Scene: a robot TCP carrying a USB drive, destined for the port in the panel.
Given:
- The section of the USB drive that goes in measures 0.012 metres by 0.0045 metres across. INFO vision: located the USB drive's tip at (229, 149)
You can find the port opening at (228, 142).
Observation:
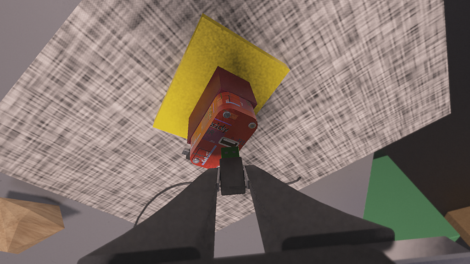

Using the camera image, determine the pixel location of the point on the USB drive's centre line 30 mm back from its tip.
(232, 184)
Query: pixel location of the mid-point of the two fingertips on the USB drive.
(231, 169)
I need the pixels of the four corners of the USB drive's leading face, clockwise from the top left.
(220, 147), (238, 145), (238, 150), (221, 152)
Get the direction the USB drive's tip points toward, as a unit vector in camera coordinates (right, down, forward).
[-0.08, -0.63, 0.77]
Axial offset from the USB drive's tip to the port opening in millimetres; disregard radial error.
8 mm
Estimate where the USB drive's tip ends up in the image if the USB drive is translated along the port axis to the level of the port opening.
(228, 141)
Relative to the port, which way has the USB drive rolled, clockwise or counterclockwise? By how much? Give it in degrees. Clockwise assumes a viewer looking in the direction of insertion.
counterclockwise, 33°
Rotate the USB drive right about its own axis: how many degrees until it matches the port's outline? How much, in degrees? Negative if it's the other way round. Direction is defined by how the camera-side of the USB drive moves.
33
